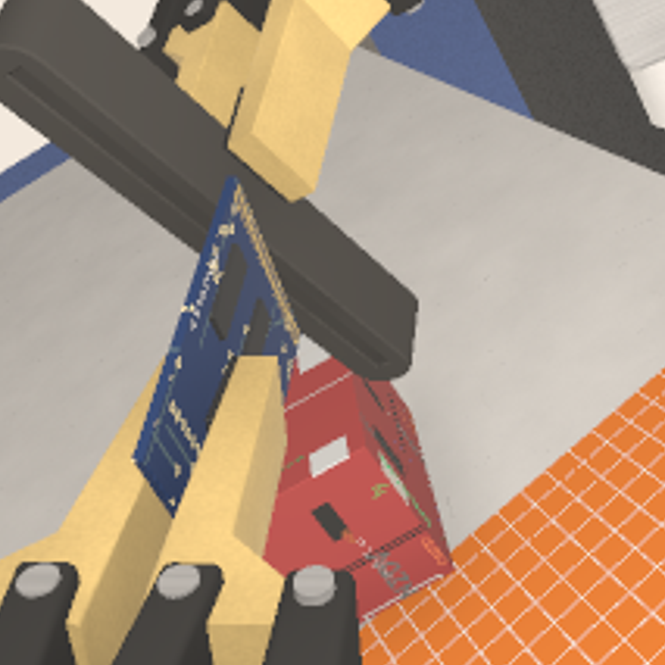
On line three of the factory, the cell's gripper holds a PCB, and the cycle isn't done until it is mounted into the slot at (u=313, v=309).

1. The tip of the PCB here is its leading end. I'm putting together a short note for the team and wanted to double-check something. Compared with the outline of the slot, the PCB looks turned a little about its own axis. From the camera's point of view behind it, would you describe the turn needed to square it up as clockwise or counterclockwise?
Counterclockwise
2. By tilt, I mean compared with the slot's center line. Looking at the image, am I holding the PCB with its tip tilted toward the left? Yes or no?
No
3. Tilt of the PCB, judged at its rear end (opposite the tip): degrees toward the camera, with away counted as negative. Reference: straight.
2°
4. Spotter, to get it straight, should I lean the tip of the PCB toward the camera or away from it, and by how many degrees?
Toward the camera, 2°
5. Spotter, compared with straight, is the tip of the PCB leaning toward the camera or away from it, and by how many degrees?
Away from the camera, 2°
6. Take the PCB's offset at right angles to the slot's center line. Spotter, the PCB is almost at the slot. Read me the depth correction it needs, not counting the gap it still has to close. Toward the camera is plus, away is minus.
-16 mm
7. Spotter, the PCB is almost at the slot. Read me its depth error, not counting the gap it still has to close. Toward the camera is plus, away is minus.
+16 mm
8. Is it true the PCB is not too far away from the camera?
Yes
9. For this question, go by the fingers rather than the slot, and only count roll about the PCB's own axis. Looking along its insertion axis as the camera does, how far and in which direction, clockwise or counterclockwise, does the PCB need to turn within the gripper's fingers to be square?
It needs to turn 6° clockwise in the fingers.
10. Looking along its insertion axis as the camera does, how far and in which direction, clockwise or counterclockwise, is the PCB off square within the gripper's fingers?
It's 6° counterclockwise off square in the fingers.
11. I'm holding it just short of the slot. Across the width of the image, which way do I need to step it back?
To the right.
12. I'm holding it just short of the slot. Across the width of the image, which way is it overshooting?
To the left.
